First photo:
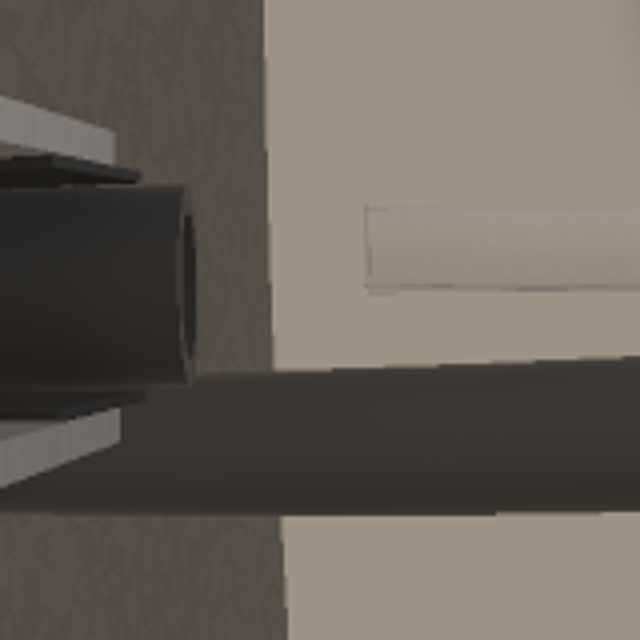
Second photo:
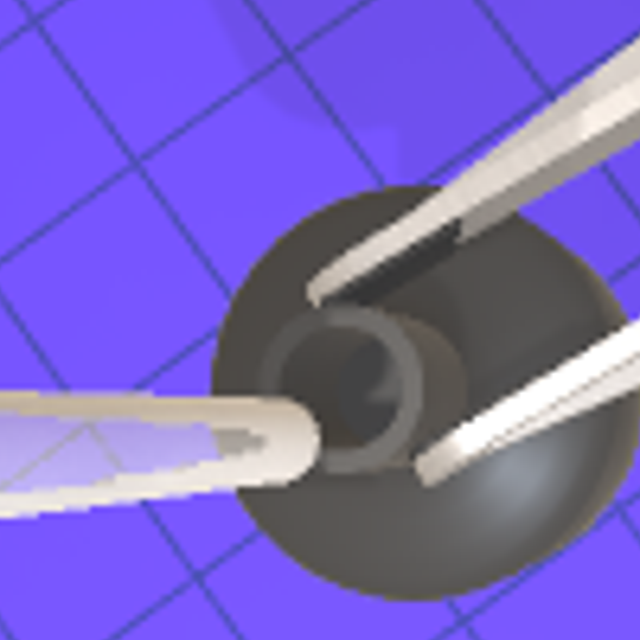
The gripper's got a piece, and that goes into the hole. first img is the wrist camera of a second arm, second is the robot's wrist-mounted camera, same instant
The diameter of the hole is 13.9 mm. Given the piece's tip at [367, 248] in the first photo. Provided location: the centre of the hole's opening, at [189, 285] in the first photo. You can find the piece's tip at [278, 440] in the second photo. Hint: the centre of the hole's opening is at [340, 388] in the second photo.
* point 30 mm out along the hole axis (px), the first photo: [514, 280]
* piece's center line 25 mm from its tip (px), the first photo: [622, 247]
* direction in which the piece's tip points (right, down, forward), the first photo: [-0.99, 0.02, -0.12]
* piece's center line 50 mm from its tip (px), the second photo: [123, 448]
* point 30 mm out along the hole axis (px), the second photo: [272, 384]
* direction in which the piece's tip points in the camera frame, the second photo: [0.14, -0.07, 0.99]
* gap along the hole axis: 17 mm
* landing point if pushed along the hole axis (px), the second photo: [314, 439]
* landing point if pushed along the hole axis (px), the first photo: [194, 251]

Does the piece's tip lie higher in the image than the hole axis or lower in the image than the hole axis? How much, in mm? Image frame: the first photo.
higher, 3 mm

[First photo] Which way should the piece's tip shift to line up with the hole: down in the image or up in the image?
down

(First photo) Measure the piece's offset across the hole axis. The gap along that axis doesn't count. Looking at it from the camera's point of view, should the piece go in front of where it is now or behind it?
front

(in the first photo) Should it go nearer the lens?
Yes
